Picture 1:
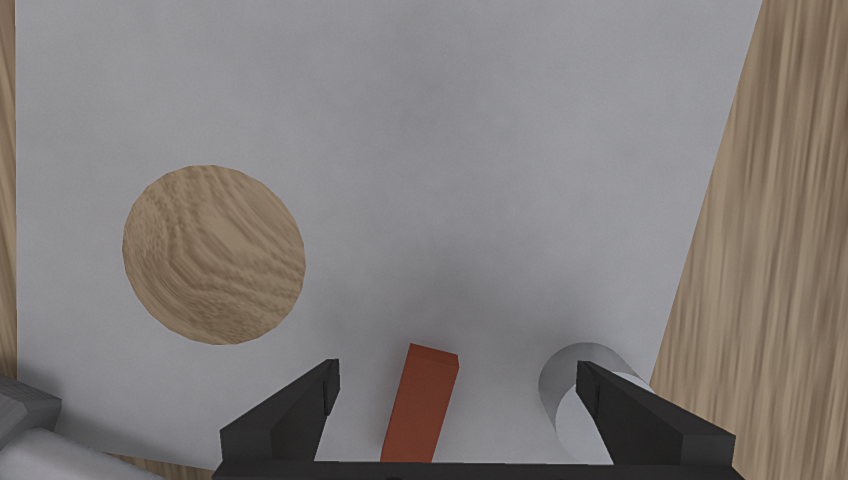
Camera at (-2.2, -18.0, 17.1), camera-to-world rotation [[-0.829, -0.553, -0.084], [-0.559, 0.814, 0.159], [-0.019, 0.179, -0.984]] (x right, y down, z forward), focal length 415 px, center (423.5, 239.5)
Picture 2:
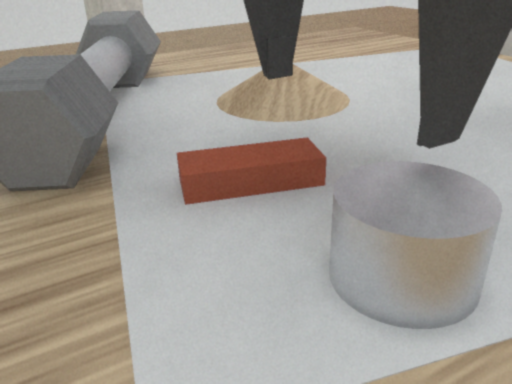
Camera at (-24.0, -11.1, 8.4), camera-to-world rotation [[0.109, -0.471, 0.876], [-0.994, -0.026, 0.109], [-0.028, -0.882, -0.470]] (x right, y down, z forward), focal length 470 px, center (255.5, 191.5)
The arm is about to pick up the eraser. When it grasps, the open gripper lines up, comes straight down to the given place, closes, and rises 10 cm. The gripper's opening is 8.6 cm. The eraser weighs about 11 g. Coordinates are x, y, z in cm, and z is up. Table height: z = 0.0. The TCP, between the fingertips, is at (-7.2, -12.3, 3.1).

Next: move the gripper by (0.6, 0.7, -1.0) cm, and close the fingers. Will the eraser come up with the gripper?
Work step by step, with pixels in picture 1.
Open fingertips: (323, 366) and (543, 367)
Their height above the table: 2.0 cm
Way in: clear.
Between the pads: nothing. They close 0.9 cm short of it.
Answer: No.
